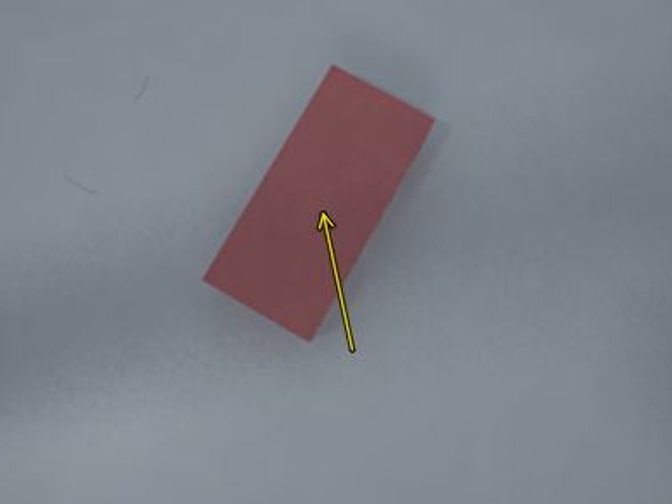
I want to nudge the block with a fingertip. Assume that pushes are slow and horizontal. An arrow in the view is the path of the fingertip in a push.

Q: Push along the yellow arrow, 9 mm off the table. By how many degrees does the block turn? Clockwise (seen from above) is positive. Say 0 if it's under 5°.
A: 23
